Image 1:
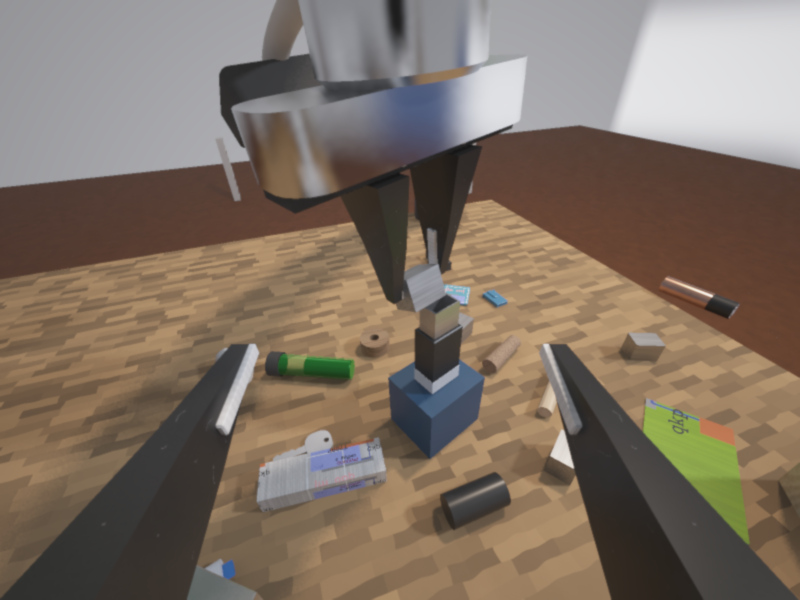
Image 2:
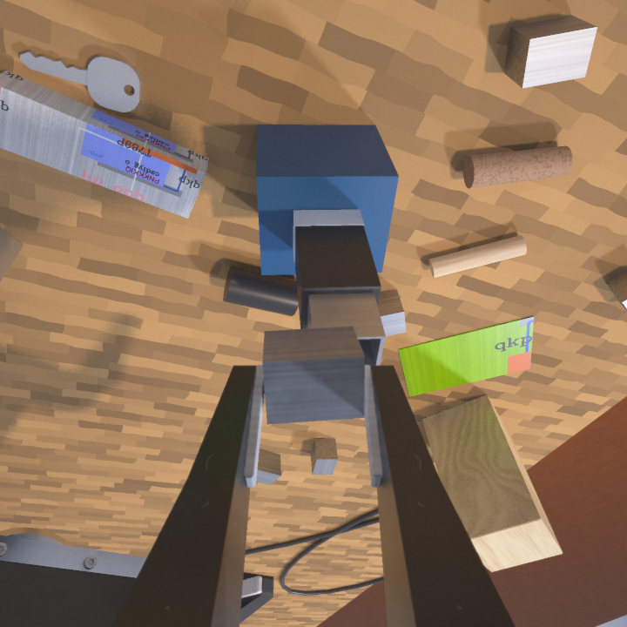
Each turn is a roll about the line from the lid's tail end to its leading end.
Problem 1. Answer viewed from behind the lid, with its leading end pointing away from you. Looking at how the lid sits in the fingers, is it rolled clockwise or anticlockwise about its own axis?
Anticlockwise

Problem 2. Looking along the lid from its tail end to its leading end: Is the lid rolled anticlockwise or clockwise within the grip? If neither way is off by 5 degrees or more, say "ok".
ok

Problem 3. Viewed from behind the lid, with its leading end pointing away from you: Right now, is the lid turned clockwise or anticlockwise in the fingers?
Anticlockwise
